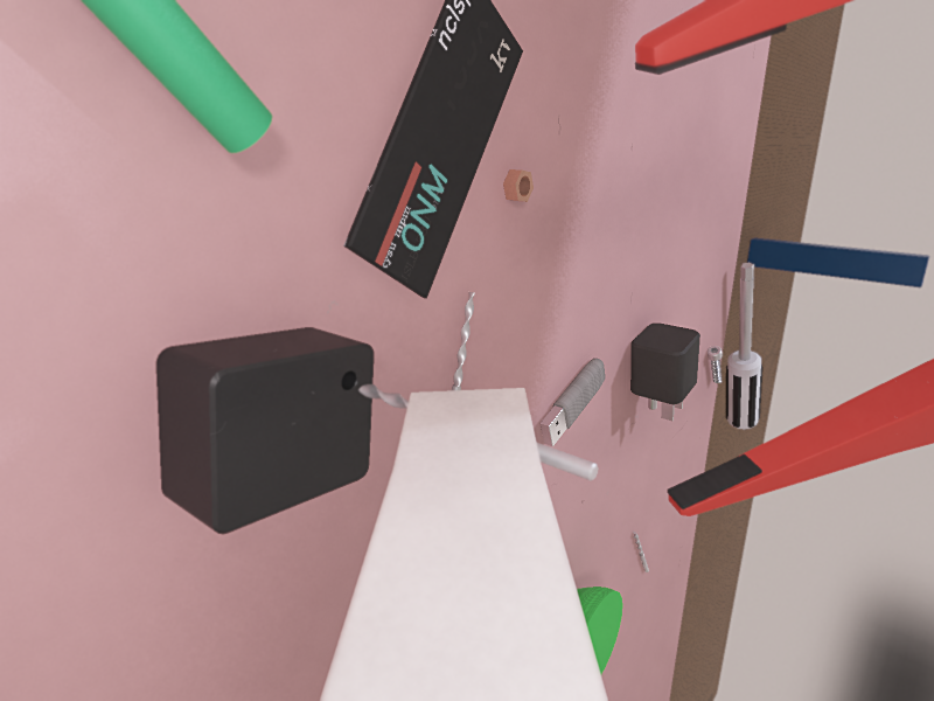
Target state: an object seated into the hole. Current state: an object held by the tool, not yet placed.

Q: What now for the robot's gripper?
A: It's lined up and straight, so slide it straight in.
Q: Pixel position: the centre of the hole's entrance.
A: (349, 380)
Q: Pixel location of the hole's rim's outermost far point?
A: (356, 383)
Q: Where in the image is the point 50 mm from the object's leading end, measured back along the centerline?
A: (563, 461)
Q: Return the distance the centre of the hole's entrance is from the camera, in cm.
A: 14.0 cm
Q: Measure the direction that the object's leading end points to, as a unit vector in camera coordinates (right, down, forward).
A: [-0.78, -0.21, 0.58]
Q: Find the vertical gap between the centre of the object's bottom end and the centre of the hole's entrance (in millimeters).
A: 4.7 mm
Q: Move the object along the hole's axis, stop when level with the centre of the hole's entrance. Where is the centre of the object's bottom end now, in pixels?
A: (349, 383)
